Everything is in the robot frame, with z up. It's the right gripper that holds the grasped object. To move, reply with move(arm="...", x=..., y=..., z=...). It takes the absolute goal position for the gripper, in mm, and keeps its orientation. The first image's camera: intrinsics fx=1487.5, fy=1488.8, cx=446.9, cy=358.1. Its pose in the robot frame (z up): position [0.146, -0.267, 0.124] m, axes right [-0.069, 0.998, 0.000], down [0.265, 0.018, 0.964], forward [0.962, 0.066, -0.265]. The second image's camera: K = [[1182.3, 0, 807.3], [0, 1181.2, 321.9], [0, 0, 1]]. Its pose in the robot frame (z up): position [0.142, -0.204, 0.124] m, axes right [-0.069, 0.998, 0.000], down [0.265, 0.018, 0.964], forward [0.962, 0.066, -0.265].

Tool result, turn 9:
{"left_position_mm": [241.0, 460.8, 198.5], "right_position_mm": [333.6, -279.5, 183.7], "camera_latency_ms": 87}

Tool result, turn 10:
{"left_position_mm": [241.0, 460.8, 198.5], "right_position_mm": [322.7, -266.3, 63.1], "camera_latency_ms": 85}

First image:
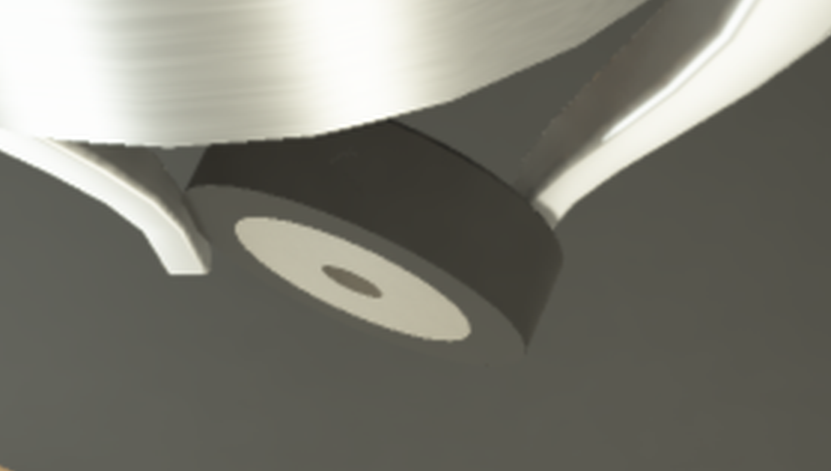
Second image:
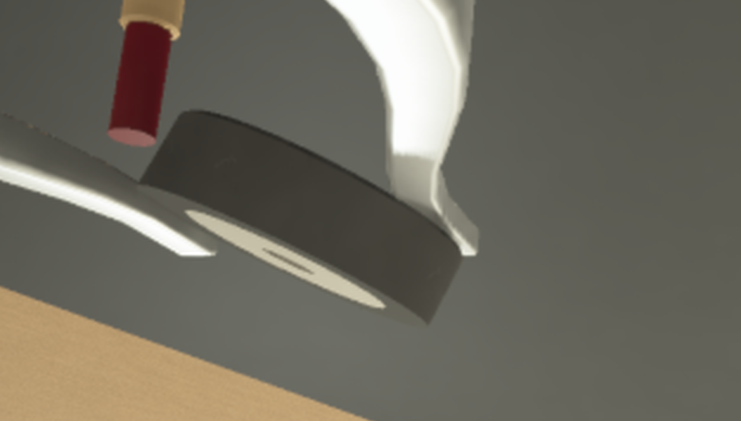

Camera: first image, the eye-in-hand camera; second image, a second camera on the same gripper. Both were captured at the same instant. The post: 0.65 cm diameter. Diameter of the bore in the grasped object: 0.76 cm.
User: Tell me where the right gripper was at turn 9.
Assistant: [333.6, -279.5, 183.7]
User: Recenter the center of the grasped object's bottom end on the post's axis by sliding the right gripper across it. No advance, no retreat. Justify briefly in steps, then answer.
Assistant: Now at [322.7, -266.3, 63.1]
Move by [9.1, -33.5, 0.0]
x: 322.7 + 9.1 = 331.8
y: -266.3 - 33.5 = -299.8
z: 63.1 + 0.0 = 63.1
Final answer: move(arm="right", x=331.8, y=-299.8, z=63.1)
